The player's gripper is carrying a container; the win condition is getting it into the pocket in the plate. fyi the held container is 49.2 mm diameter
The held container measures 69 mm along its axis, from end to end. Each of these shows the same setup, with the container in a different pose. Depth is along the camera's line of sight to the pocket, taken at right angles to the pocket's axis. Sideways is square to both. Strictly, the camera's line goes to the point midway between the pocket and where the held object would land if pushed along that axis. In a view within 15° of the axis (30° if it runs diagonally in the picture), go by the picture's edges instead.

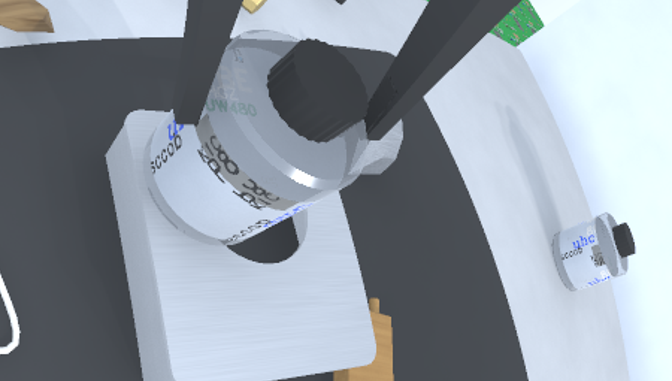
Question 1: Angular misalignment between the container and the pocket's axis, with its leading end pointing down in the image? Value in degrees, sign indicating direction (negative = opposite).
-3
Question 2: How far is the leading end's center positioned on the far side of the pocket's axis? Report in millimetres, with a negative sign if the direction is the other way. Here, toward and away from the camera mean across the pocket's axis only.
-15.6

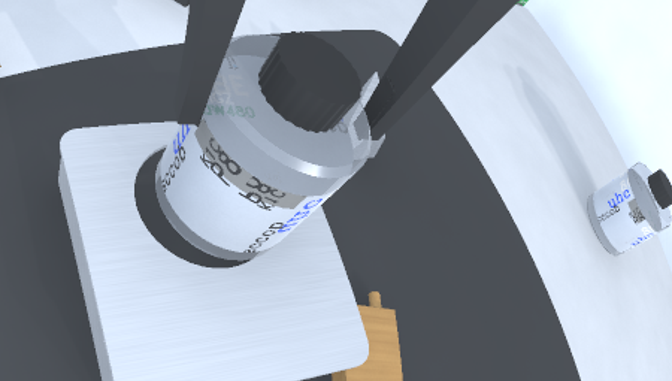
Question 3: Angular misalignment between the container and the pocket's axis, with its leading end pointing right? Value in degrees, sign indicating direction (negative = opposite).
-3
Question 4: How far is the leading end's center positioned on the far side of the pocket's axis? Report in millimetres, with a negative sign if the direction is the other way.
3.5

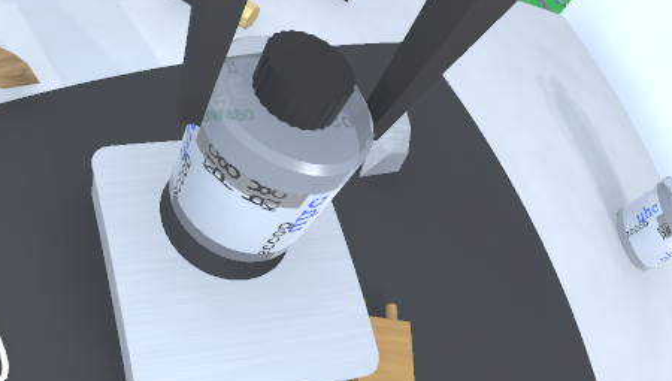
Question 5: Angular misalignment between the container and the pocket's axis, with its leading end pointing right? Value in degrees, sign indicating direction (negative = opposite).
0
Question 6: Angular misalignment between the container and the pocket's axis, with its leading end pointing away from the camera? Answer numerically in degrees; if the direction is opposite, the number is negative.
0
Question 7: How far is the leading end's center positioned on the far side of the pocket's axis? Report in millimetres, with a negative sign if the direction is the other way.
0.0

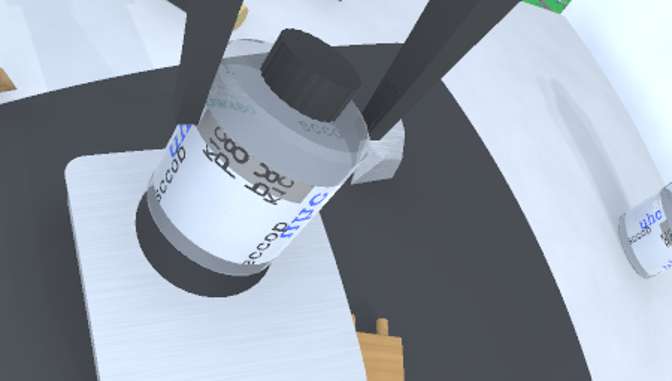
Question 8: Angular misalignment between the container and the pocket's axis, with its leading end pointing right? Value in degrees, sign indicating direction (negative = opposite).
-5
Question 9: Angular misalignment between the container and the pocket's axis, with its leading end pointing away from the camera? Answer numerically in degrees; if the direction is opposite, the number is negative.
-16

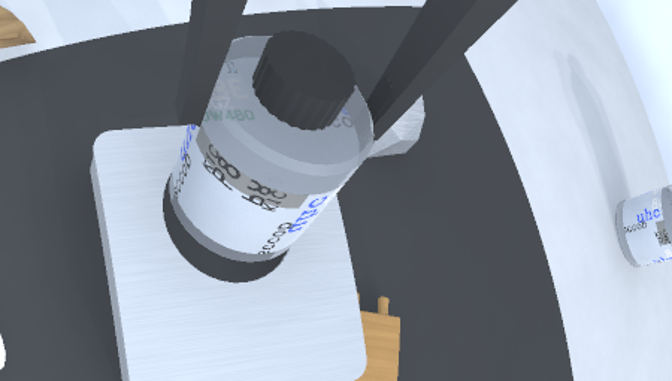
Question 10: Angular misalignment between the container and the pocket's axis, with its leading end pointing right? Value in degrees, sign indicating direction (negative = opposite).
2
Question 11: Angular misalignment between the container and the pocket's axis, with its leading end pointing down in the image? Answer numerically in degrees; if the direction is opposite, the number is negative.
12
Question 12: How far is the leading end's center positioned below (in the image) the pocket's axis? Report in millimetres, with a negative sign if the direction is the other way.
-2.7

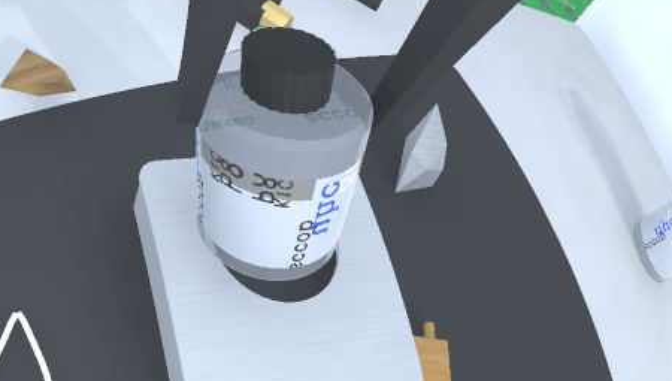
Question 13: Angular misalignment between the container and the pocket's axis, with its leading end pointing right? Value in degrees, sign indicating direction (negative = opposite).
18
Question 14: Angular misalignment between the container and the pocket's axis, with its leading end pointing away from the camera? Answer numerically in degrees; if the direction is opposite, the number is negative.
-3
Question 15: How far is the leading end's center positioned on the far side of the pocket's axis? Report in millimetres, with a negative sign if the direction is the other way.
-5.9

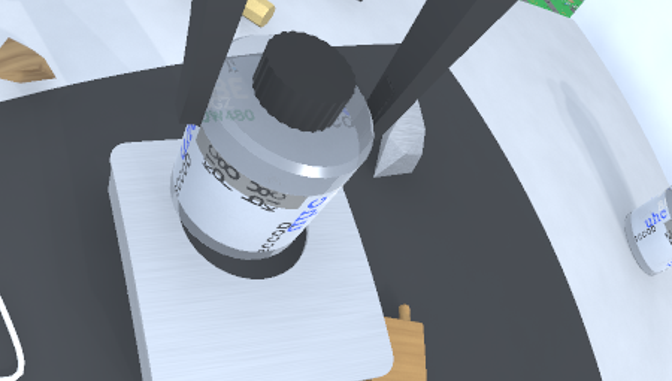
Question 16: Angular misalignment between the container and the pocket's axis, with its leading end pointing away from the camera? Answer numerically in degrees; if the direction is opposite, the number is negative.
1

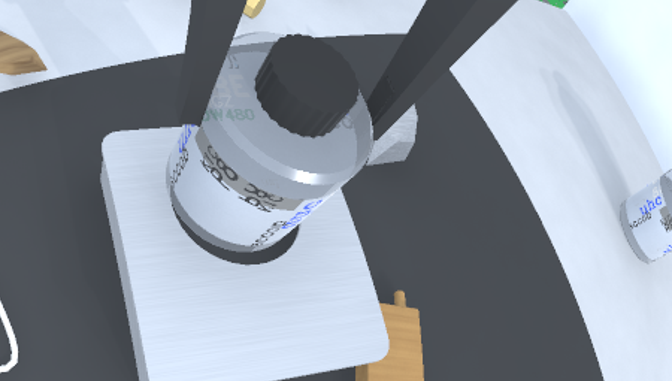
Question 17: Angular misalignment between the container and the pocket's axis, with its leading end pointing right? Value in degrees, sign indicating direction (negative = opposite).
-4
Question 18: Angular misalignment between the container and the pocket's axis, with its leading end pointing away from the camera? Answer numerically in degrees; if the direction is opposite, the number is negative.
4
